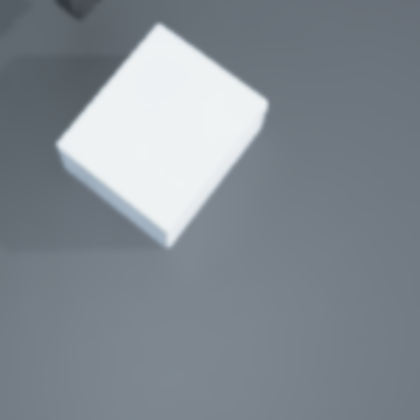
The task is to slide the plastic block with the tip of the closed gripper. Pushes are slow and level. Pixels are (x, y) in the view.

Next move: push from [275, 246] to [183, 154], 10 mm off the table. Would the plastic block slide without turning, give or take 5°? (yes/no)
yes
